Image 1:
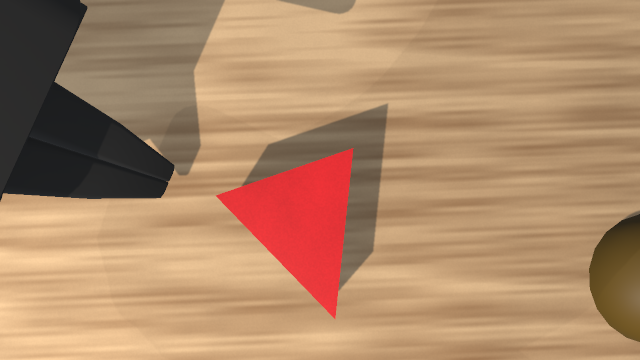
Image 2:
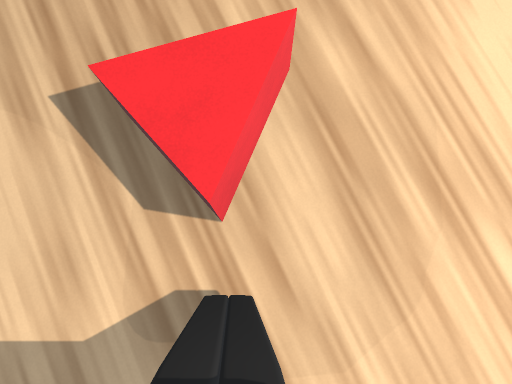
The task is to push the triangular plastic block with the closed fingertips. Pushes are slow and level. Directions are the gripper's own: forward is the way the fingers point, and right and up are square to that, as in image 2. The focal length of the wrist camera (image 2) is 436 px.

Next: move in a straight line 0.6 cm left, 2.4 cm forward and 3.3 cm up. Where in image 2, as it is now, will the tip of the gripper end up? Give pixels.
(211, 165)

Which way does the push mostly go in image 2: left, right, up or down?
up

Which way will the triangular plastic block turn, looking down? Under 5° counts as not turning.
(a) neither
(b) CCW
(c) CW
a
